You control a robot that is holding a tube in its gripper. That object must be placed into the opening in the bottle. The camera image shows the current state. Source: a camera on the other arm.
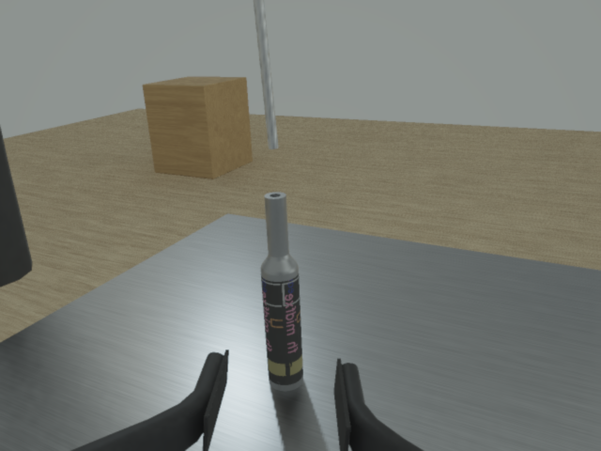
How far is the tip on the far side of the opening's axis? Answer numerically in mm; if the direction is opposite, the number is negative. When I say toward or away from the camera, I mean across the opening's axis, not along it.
1
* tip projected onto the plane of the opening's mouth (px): (276, 194)
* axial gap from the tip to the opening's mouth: 23 mm
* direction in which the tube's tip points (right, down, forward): [0.08, 0.93, 0.35]
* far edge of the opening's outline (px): (275, 193)
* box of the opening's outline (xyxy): [269, 193, 280, 197]
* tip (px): (273, 148)
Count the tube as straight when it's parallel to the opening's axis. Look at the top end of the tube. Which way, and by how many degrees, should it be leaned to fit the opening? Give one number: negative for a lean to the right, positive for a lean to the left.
-2°
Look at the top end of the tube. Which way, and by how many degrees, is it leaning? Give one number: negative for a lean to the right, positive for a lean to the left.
+2°
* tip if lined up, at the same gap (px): (272, 148)
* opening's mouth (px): (275, 195)
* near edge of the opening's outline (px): (275, 197)
